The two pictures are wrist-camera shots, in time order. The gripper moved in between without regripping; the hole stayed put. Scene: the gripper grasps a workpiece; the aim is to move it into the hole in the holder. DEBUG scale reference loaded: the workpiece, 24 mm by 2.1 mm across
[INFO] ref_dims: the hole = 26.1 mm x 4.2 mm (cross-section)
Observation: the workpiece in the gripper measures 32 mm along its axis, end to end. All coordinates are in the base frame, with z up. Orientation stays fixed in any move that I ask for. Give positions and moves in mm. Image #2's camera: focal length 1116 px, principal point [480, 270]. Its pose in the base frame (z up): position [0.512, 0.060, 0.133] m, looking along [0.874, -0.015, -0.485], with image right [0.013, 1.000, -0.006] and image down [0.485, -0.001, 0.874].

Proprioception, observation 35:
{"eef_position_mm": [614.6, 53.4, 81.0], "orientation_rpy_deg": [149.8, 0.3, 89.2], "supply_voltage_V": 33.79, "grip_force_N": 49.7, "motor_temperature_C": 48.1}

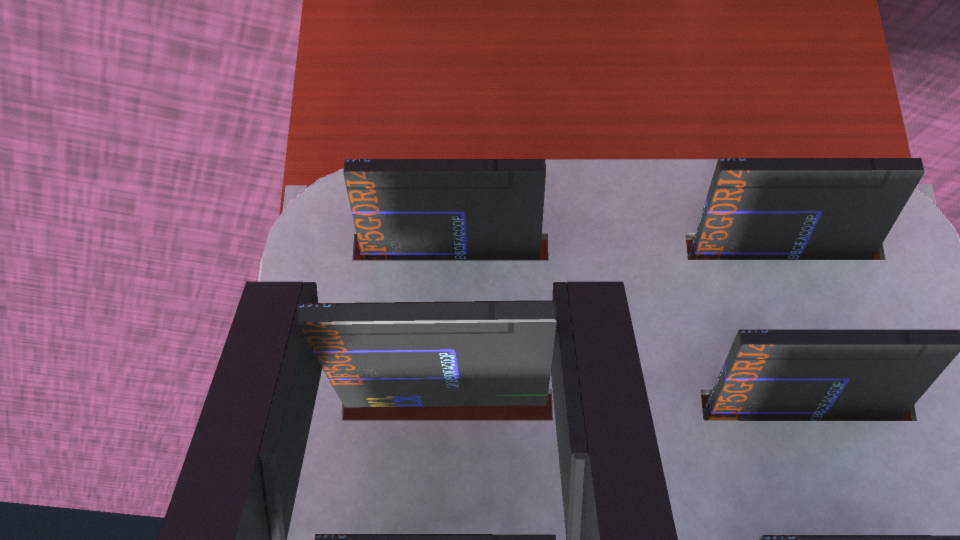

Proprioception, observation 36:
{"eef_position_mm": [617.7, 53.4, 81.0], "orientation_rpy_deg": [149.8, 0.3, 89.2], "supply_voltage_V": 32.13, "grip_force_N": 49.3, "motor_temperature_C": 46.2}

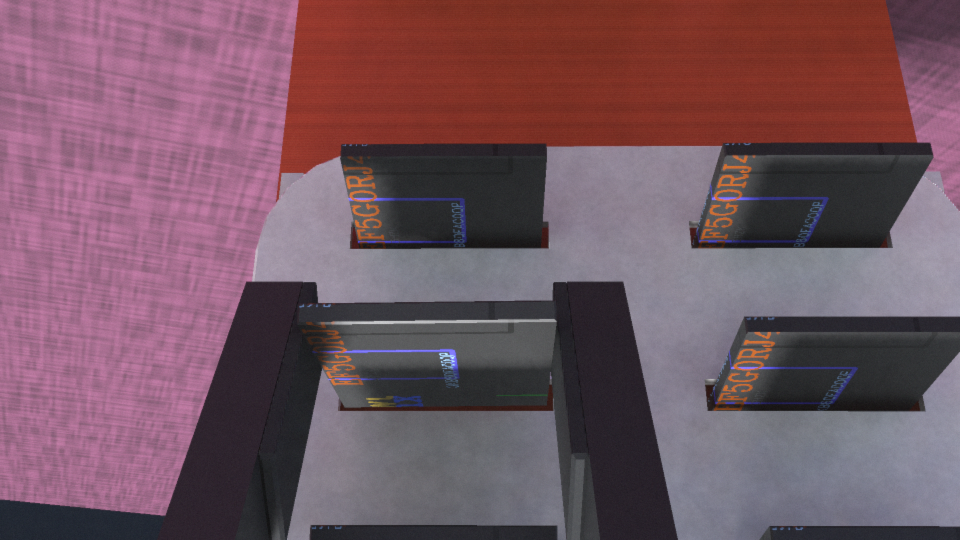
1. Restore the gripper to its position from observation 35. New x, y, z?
[614.6, 53.4, 81.0]
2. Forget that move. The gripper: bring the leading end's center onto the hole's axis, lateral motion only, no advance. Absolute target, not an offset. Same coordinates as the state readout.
[617.7, 53.3, 79.7]
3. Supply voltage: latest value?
32.13 V
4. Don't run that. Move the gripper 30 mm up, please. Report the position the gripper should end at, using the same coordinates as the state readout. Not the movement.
[617.7, 53.4, 111.0]
